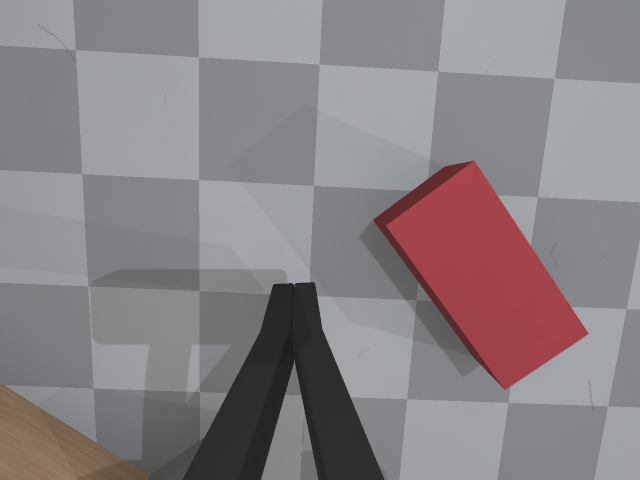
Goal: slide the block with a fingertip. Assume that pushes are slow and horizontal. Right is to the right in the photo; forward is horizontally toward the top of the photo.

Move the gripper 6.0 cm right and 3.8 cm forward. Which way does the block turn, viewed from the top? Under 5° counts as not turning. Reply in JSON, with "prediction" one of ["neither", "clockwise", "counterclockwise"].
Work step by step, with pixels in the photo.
The push goes from (295, 299) to (440, 211).
In the photo, it goes mostly right.
The center of mass is at (473, 272).
The push's line passes above the center of mass.
Pushing right, above the center of mass, turns it clockwise.
Answer: {"prediction": "clockwise"}
